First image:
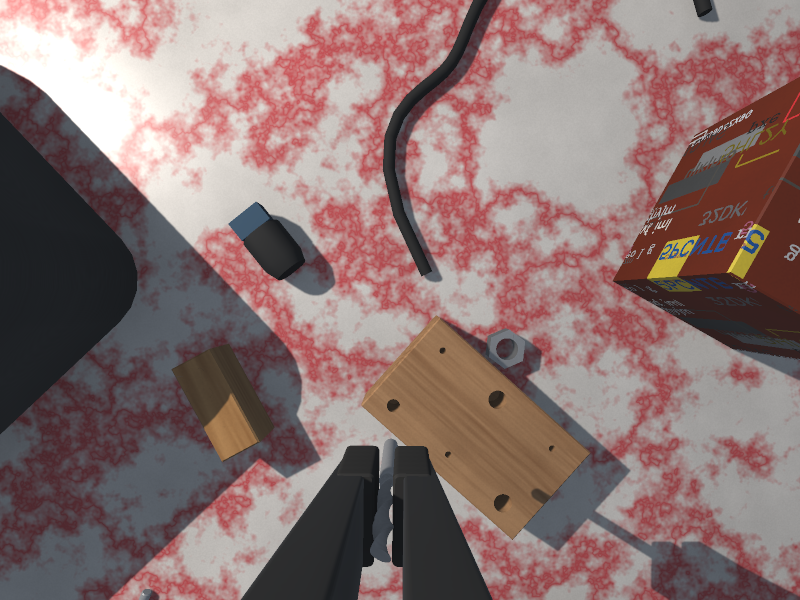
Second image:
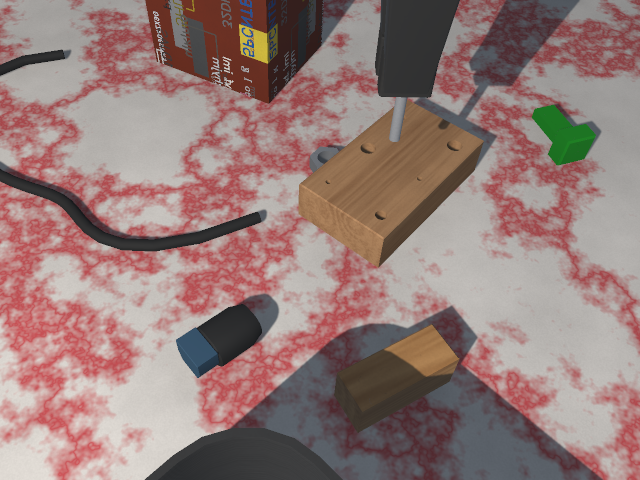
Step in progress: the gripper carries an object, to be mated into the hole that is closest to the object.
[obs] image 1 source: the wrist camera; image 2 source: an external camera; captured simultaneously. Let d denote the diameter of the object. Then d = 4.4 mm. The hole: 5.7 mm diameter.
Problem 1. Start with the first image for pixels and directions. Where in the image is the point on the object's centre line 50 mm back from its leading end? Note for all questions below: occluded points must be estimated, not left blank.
[382, 536]
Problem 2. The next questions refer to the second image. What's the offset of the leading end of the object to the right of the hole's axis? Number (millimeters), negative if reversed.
-0.1
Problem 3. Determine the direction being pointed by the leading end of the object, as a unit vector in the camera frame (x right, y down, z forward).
[-0.04, 0.62, 0.78]
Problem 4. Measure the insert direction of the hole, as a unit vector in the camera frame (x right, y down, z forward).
[-0.04, 0.62, 0.78]
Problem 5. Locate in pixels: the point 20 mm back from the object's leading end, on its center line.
[401, 100]
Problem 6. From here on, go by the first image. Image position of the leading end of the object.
[390, 445]
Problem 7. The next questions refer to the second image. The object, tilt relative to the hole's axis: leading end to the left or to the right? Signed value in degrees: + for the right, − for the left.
0
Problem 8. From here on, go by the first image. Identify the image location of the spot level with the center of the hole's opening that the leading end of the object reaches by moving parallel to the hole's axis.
[394, 405]
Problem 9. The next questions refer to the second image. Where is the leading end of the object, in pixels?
[394, 139]
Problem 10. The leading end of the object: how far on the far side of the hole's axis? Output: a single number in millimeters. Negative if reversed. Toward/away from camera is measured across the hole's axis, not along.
0.5
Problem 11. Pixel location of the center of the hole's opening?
[381, 215]
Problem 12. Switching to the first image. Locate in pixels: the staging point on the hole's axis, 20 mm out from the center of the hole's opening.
[391, 419]
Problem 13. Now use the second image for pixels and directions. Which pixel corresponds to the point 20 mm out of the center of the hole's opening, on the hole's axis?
[386, 185]
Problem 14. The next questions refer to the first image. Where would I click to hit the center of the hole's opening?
[393, 405]
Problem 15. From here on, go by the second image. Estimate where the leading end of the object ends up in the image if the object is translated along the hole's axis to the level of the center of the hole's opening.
[381, 214]
